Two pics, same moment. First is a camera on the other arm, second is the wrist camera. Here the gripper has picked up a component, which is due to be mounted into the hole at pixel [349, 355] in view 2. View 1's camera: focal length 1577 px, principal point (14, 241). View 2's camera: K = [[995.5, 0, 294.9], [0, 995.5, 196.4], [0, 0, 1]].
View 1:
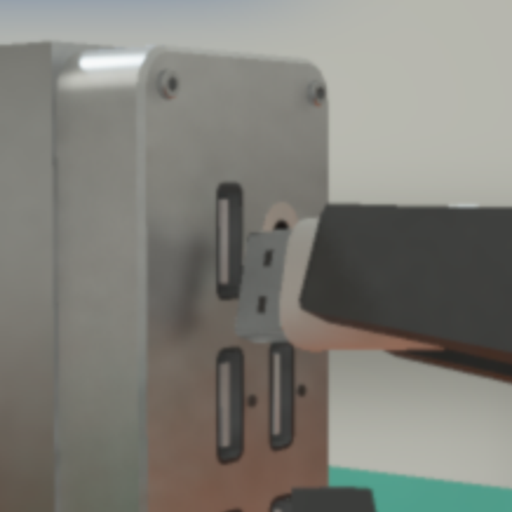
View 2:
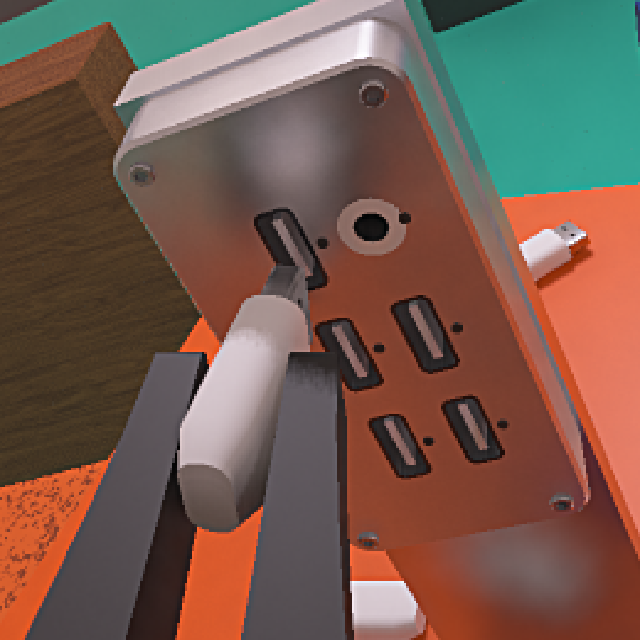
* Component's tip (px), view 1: (252, 287)
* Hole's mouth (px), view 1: (230, 405)
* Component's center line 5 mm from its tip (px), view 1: (279, 286)
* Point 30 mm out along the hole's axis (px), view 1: (418, 425)
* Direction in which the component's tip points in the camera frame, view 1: [-0.66, 0.06, 0.74]
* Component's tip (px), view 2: (293, 303)
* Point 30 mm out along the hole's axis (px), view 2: (334, 492)
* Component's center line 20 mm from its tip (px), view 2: (257, 385)
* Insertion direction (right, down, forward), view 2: [0.12, -0.55, 0.82]
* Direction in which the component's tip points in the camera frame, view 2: [0.26, -0.51, 0.82]
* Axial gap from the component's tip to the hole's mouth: 5.1 mm
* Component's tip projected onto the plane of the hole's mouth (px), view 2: (297, 283)
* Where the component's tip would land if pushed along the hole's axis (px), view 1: (222, 286)

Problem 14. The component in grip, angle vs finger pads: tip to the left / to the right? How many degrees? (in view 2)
Right, 8 degrees

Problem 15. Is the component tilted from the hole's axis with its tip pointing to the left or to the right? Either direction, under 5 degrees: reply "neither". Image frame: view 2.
Right

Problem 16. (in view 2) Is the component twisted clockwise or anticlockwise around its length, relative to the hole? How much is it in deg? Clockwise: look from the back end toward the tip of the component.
Clockwise, 18 degrees

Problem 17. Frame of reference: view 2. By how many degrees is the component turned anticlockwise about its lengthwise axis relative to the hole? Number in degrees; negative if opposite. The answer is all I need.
-18

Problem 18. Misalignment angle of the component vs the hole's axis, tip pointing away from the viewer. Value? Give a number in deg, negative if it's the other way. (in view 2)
1

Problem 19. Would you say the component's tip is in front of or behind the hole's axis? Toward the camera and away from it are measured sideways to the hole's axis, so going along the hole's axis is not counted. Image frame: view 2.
In front

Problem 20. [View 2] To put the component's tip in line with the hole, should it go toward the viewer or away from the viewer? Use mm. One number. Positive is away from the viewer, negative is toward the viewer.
14.2
